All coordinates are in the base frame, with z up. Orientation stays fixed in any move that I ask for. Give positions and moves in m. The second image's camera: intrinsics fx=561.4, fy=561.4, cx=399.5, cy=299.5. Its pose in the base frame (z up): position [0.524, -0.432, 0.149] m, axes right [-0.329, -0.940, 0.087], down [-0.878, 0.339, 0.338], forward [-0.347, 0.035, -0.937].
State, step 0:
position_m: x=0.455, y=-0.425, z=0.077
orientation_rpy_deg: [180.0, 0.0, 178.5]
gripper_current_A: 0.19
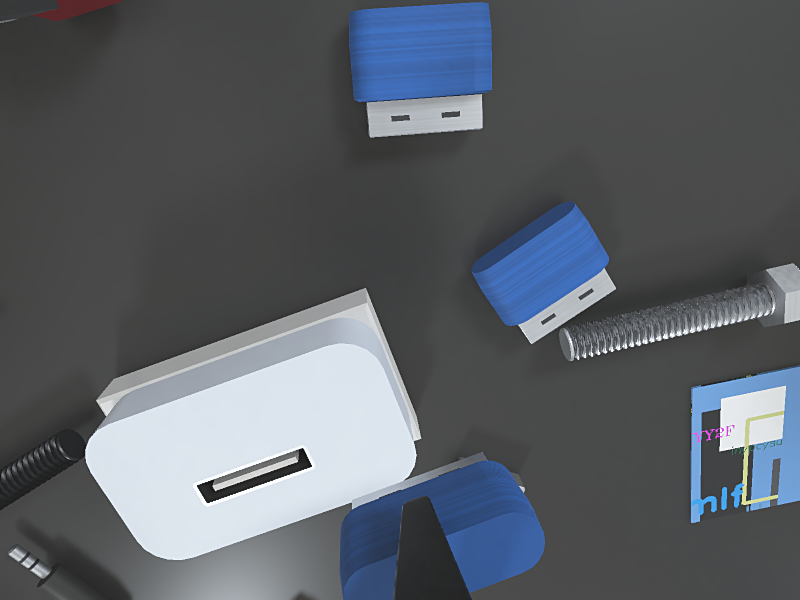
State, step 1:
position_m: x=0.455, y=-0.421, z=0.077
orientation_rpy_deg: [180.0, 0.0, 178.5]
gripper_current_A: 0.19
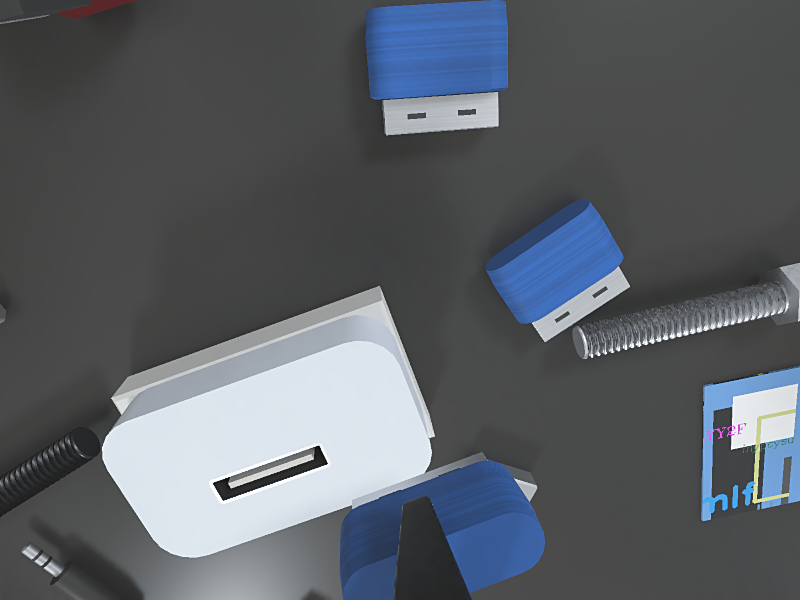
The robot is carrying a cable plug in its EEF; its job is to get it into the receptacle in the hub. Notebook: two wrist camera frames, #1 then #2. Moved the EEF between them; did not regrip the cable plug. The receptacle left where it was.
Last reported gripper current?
0.19 A

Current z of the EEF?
0.077 m
